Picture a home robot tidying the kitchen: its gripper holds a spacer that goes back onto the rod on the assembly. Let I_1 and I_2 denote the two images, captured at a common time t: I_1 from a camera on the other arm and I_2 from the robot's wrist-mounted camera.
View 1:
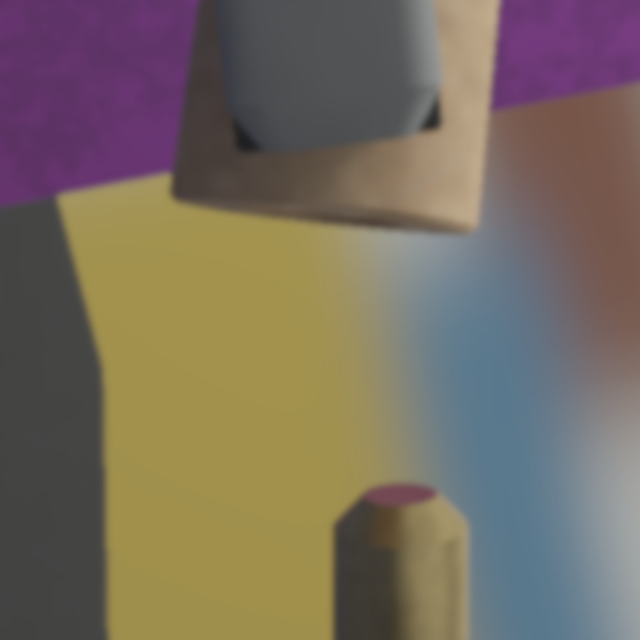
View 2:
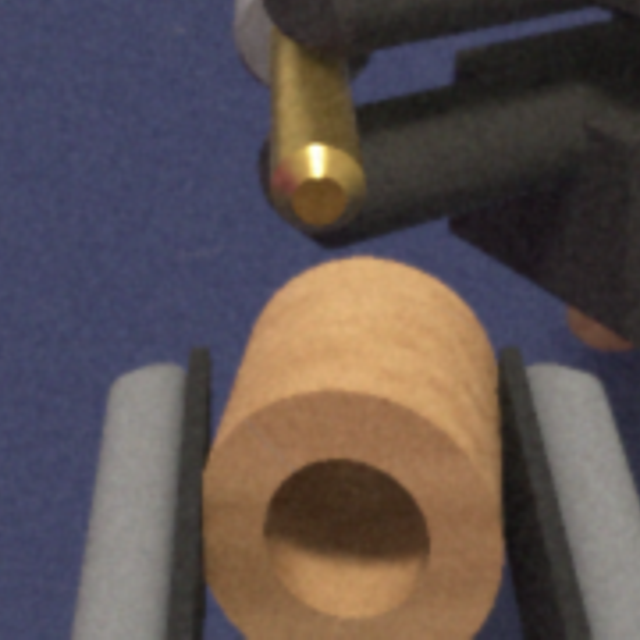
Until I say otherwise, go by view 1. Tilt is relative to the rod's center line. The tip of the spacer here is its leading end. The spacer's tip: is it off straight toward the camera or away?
Toward, by 10°.

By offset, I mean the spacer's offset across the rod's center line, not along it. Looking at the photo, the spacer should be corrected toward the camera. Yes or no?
No

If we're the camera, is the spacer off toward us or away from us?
toward us

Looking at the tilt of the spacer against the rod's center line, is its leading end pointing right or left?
left

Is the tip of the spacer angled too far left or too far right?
Too far left

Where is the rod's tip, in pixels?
(400, 494)

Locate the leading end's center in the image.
(322, 217)

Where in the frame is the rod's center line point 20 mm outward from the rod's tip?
(400, 68)

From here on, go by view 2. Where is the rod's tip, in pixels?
(319, 200)

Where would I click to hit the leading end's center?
(371, 378)

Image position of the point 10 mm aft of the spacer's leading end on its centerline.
(354, 484)

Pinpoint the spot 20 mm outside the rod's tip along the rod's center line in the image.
(336, 399)

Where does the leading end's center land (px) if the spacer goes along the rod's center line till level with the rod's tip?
(355, 251)

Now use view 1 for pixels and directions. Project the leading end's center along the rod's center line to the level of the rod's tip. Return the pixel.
(321, 512)

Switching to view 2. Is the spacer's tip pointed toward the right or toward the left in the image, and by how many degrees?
Toward the right, 9°
